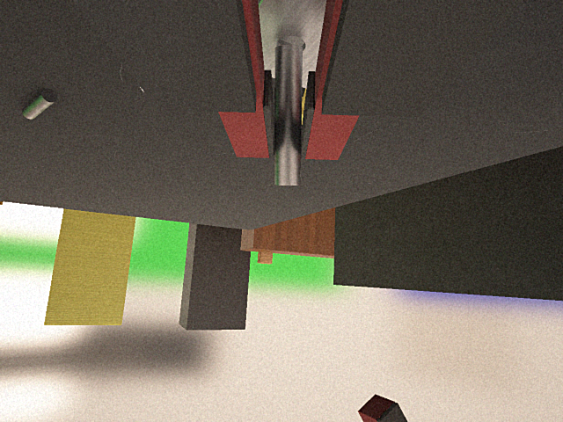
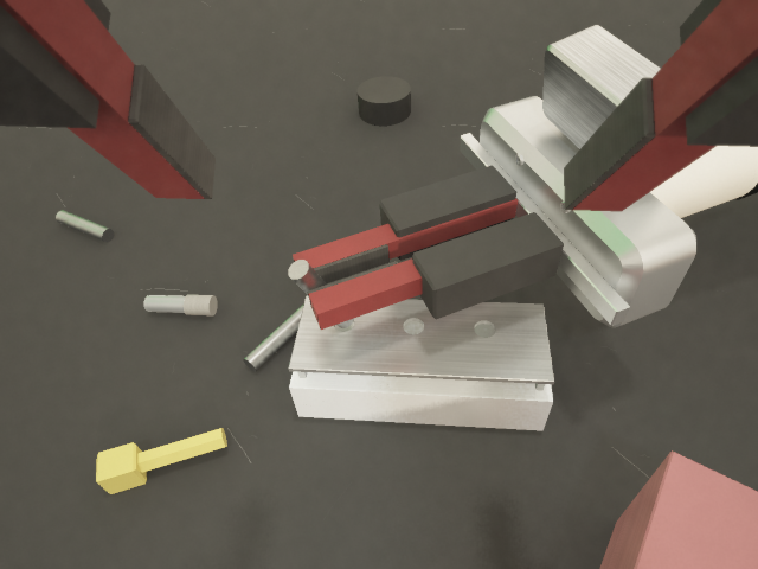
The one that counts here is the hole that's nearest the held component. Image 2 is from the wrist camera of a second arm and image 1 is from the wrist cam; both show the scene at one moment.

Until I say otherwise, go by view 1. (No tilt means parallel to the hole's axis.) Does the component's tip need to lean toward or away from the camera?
It needs to lean away from the camera.

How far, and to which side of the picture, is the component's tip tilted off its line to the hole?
3° to the left

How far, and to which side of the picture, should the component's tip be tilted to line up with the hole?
3° to the right

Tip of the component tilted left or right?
Left

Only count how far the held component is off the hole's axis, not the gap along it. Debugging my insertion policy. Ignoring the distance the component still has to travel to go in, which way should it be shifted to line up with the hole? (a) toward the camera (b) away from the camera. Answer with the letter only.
b

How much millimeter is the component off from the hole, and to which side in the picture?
0.7 mm to the left

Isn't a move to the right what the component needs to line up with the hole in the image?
Yes
